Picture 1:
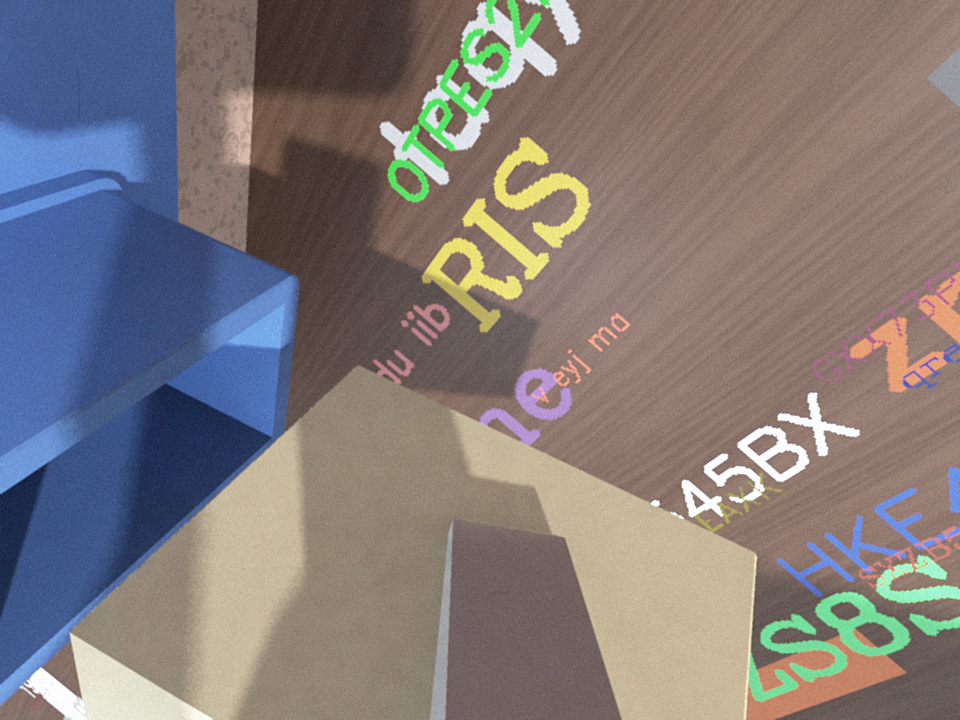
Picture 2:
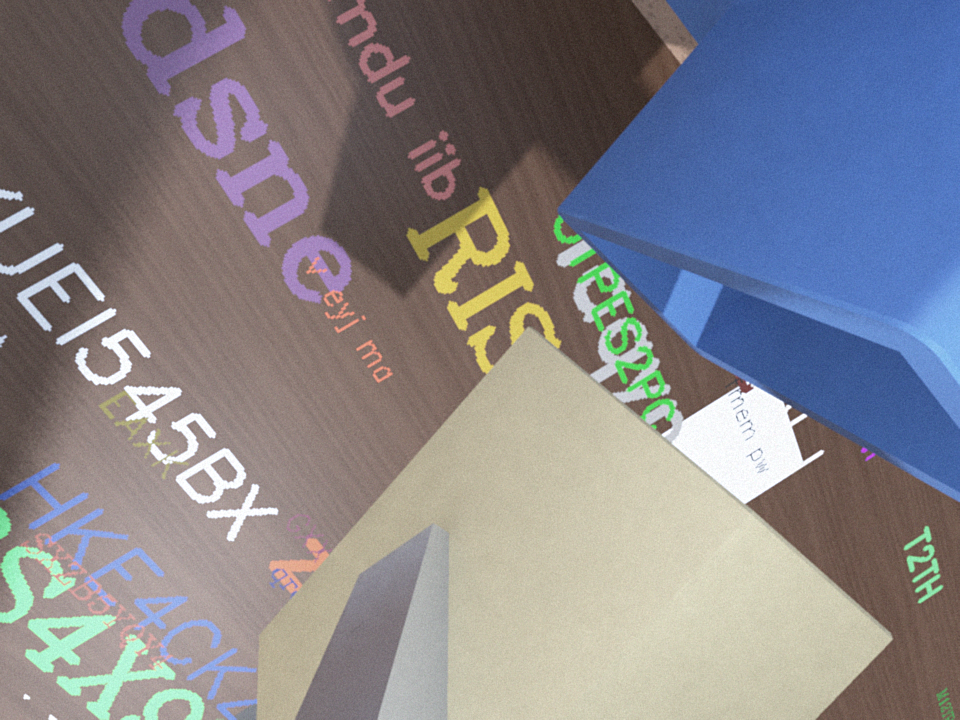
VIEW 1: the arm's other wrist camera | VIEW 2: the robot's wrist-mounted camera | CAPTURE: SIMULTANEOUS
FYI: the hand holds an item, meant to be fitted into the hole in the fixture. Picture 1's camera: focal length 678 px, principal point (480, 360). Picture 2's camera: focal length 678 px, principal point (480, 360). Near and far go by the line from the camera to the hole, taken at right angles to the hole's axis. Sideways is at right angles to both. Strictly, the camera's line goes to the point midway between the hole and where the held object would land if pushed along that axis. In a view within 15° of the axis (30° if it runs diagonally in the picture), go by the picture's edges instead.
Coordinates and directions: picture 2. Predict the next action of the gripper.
It's lined up and straight, so push it straight in.
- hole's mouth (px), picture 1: (152, 476)
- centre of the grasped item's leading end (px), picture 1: (243, 528)
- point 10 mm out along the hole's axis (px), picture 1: (210, 507)
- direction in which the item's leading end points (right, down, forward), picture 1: [-0.90, -0.41, 0.18]
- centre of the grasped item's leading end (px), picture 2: (671, 446)
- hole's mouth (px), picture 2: (757, 348)
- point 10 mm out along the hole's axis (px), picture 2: (702, 409)
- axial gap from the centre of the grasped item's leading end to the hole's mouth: 15.9 mm
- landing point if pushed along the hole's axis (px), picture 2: (759, 349)
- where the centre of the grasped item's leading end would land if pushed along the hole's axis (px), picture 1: (149, 478)
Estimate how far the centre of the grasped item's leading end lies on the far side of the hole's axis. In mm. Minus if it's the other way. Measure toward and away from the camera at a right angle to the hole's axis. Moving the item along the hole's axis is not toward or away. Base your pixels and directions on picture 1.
-0.2
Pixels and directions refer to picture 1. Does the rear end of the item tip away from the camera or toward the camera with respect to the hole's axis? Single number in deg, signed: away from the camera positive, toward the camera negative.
0
